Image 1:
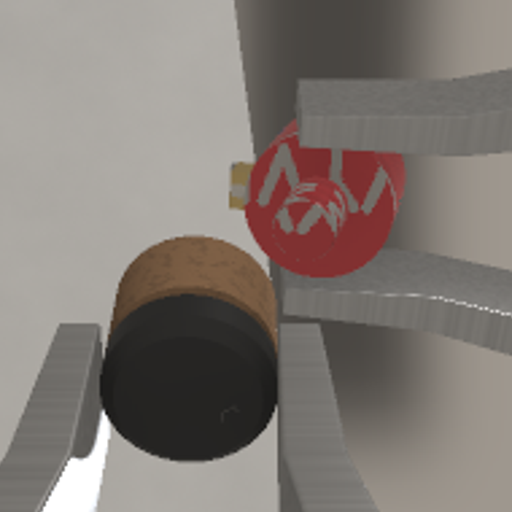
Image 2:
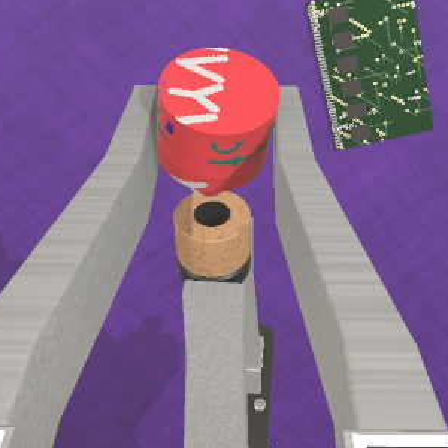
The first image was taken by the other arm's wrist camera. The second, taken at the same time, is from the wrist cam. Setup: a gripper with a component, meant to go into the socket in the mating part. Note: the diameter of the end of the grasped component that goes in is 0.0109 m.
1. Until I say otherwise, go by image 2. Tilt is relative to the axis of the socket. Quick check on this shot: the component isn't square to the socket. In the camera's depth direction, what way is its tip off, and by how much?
Away from the camera, 14°
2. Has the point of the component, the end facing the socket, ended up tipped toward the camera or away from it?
Away from it
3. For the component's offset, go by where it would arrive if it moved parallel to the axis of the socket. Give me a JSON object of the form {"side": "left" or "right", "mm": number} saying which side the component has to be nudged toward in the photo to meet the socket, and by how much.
{"side": "right", "mm": 0.9}
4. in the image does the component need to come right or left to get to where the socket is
right
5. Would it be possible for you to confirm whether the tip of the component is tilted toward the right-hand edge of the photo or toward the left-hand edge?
It is tilted toward the left-hand edge.
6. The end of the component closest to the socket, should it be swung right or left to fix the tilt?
It should be swung right.
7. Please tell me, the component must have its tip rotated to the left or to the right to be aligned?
To the right.
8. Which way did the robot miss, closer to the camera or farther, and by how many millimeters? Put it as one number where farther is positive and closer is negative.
-16.9 mm
